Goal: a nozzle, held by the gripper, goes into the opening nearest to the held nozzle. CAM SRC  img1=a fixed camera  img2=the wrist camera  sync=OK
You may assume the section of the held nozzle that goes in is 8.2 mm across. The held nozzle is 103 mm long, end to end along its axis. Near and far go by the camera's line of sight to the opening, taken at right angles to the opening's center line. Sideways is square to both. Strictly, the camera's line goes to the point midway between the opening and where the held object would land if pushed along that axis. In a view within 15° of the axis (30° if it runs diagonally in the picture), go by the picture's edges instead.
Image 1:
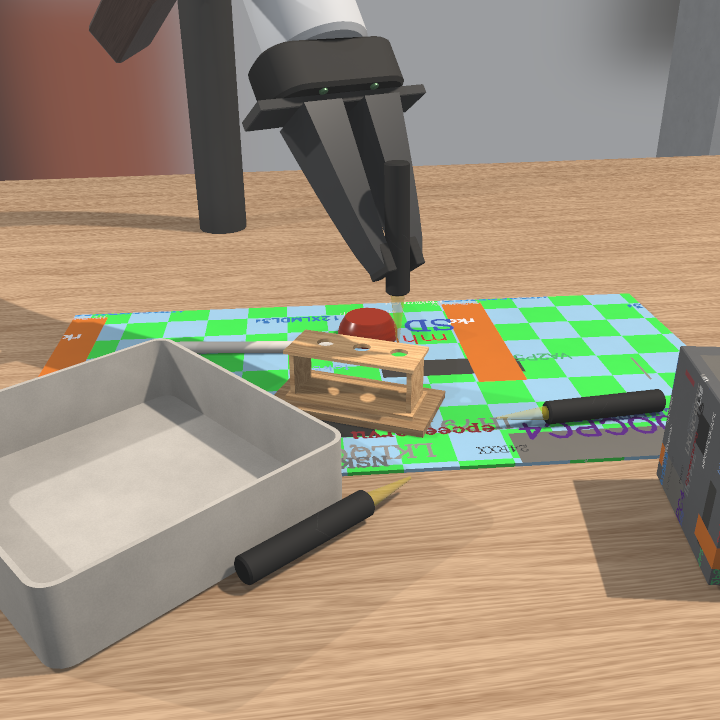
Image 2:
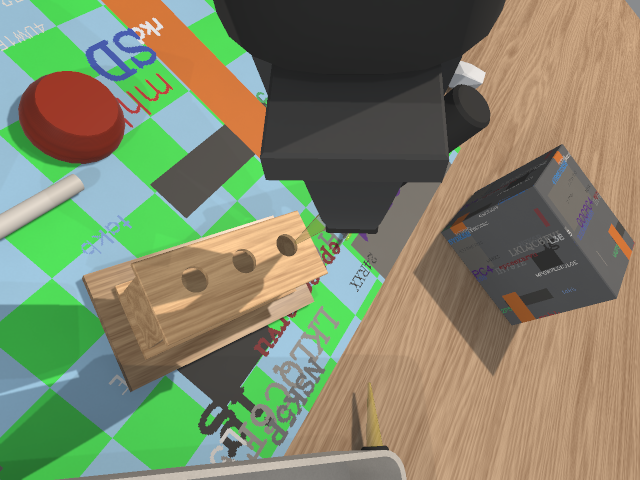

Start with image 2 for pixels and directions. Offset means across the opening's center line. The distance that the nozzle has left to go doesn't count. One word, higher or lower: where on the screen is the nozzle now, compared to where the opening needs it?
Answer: lower

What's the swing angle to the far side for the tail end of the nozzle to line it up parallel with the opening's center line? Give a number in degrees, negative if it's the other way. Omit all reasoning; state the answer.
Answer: 1

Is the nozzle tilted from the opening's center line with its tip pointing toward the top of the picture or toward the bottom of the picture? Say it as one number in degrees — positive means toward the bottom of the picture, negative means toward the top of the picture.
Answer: 2

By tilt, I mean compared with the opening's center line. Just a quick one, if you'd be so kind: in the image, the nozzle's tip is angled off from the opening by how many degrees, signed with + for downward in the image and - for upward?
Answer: +2°

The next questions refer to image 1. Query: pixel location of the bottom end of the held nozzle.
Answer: (397, 342)

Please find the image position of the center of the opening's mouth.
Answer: (399, 352)

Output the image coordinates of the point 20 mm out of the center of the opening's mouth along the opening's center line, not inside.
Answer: (399, 321)

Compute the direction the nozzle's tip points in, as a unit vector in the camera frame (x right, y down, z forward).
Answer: [0.02, 0.91, 0.41]

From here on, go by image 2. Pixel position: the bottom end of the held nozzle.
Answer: (296, 242)

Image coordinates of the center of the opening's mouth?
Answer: (287, 245)

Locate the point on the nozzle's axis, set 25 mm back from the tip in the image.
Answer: (325, 219)

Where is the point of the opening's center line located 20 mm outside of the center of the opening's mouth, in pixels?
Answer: (309, 228)

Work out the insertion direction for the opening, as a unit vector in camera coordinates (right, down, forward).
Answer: [-0.53, 0.35, 0.77]

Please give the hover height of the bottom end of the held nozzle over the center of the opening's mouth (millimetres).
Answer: 7.3

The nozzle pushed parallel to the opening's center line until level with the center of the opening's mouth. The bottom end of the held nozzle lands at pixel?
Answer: (287, 248)

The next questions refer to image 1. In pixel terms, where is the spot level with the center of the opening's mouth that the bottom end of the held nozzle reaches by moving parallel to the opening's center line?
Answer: (397, 353)
